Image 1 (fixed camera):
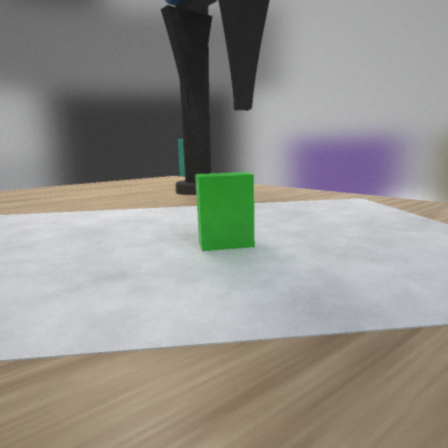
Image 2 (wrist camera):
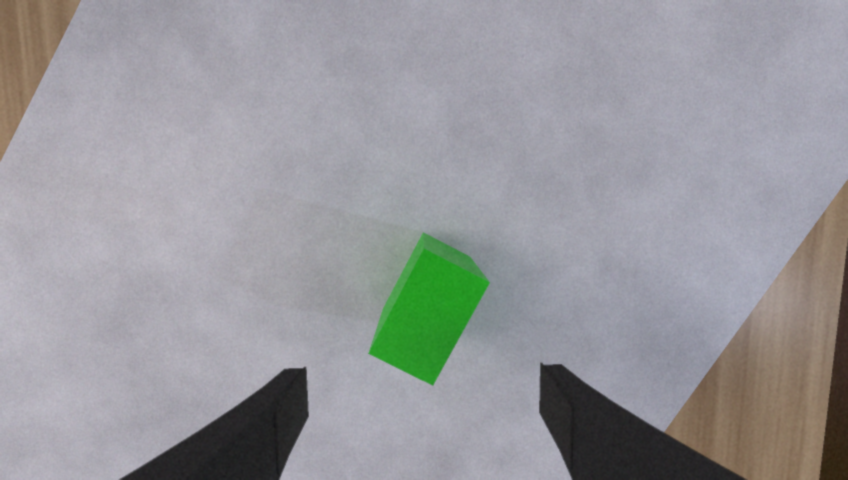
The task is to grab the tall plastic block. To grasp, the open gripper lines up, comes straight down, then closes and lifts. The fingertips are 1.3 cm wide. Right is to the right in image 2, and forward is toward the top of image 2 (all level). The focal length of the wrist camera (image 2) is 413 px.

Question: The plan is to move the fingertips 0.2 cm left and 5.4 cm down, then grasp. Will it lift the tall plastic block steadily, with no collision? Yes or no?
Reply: Yes

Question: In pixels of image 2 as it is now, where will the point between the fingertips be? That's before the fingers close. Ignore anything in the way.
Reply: (417, 322)

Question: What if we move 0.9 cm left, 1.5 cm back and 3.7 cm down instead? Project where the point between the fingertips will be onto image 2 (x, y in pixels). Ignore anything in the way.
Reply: (396, 379)

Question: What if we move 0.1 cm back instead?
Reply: (423, 394)

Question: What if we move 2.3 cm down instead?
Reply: (423, 354)
